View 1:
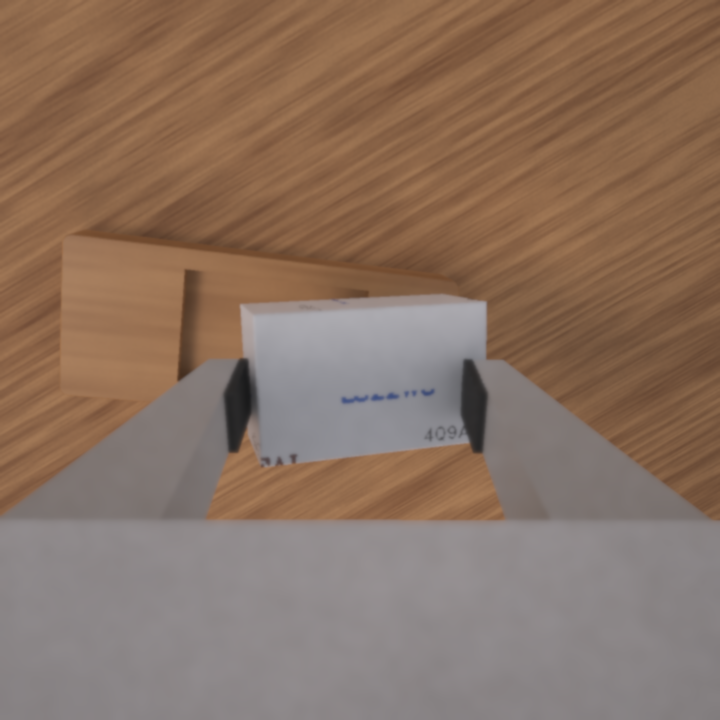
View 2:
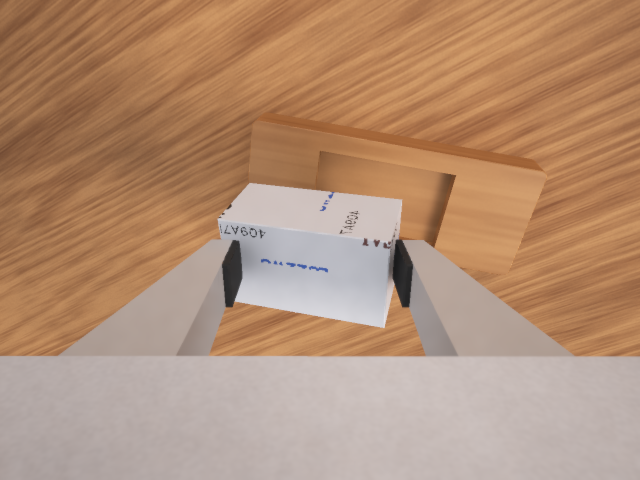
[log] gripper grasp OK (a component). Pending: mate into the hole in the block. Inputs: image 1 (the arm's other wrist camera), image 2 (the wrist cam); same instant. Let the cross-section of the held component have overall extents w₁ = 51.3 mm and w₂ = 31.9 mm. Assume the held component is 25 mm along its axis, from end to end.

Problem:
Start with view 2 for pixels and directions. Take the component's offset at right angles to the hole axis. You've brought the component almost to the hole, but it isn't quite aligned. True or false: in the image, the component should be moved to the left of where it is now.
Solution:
False

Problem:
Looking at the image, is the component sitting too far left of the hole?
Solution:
Yes

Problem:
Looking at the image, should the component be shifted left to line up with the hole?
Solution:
No

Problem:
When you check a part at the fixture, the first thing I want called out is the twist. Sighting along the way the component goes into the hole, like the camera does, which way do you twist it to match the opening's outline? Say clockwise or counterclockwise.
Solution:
clockwise

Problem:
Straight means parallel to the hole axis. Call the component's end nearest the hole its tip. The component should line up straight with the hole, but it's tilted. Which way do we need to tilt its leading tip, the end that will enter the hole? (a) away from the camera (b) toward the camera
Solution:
a

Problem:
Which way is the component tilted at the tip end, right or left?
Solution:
Right

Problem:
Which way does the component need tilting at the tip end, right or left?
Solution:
Left
